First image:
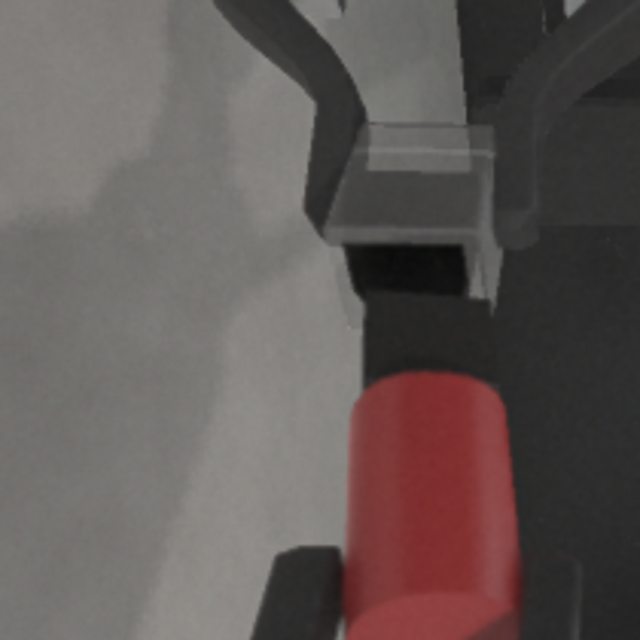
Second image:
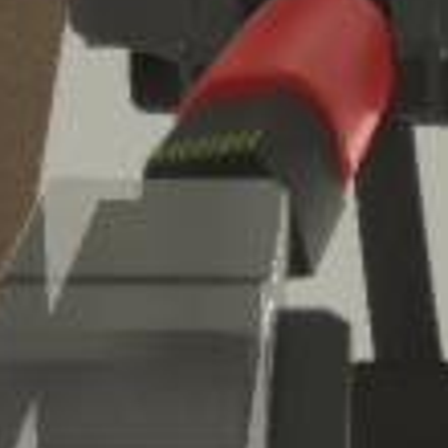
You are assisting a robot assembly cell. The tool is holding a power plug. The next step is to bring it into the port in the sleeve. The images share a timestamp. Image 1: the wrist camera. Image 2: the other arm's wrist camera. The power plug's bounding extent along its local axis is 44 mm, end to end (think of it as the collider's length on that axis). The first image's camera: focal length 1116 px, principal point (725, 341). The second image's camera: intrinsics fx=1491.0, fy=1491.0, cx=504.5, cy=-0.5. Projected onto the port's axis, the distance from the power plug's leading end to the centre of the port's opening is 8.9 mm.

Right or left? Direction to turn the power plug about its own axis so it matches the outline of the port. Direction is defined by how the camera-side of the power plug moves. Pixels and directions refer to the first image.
left
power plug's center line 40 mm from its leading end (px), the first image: (434, 608)
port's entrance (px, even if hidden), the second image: (168, 274)
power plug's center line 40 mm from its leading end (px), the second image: (314, 66)
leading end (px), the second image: (217, 223)
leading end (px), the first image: (424, 332)

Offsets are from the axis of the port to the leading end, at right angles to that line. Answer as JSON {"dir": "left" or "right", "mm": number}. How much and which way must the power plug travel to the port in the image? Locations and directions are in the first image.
{"dir": "left", "mm": 3}

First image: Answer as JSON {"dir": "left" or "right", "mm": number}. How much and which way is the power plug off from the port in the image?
{"dir": "right", "mm": 3}
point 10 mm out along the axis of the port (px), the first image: (397, 336)
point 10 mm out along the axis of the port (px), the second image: (183, 219)
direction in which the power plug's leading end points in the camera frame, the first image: [-0.21, -0.69, 0.70]
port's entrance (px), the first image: (410, 283)
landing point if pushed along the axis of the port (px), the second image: (205, 272)
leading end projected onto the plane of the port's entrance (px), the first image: (434, 284)
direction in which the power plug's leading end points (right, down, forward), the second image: [-0.09, 0.30, -0.95]
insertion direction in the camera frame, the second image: [0.08, 0.31, -0.95]

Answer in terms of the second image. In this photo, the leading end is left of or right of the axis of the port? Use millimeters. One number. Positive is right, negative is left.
3

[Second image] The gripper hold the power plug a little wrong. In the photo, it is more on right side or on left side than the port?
Right side

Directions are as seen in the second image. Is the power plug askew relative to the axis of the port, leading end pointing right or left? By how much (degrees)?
left, 9.6 deg

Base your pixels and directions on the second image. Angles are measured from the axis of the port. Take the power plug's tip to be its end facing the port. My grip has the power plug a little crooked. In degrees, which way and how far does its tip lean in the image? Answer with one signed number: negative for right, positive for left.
9.6°
